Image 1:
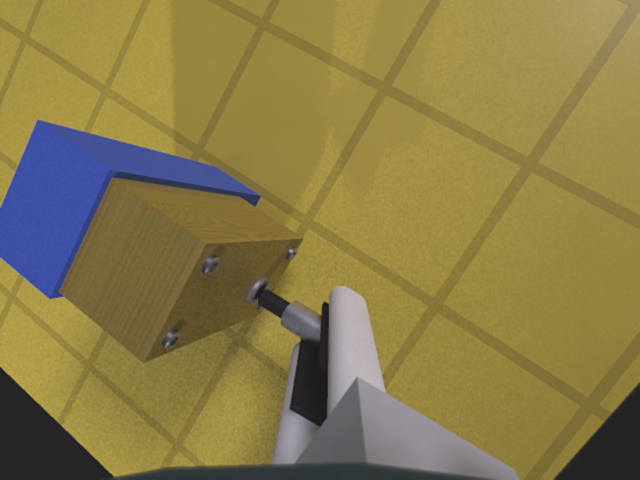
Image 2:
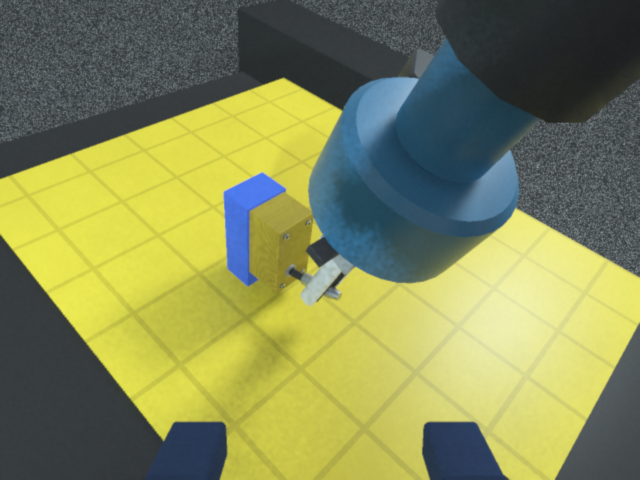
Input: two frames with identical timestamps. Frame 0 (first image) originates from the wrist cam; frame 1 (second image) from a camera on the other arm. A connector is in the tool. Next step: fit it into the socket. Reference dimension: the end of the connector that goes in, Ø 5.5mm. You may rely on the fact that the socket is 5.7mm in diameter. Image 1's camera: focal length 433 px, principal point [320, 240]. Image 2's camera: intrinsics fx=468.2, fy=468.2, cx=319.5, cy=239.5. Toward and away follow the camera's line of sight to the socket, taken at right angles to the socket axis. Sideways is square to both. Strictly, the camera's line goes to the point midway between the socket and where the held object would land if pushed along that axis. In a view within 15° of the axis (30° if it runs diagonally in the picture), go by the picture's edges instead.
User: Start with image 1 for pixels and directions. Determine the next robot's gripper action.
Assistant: Tilt the connector's back end 3 degrees toward the bottom of the picture and 10 degrees to the far side, pivoting on its tip. Move the connector 0.0006 m toward the top of the picture. Then guide it straight in.
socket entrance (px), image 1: [259, 292]
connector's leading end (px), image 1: [262, 296]
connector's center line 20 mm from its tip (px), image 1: [313, 328]
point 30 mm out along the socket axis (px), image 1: [338, 348]
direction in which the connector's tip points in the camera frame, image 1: [-0.81, -0.42, 0.40]
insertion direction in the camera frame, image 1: [-0.81, -0.52, 0.25]
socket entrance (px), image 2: [291, 271]
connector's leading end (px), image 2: [292, 272]
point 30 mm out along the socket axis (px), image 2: [322, 295]
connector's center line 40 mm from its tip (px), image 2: [339, 296]
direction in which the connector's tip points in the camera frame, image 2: [-0.81, -0.37, 0.46]
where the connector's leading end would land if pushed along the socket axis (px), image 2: [290, 271]
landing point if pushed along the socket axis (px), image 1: [258, 293]
